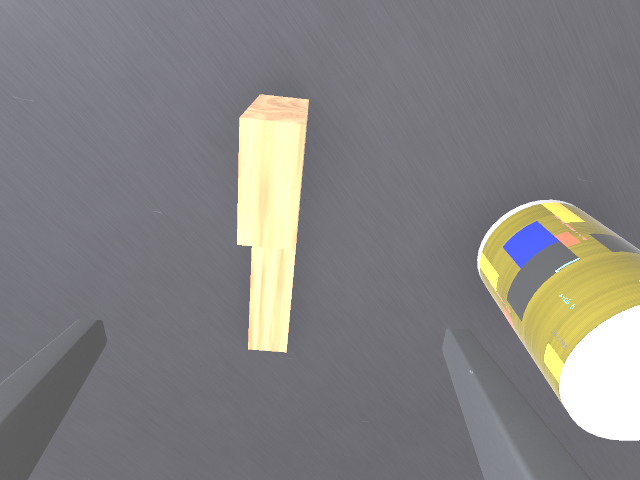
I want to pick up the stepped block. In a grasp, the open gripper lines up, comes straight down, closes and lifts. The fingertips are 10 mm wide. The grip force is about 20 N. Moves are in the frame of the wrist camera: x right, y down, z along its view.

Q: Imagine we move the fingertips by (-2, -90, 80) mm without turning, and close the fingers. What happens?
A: It's held firmly, and lifts cleanly.
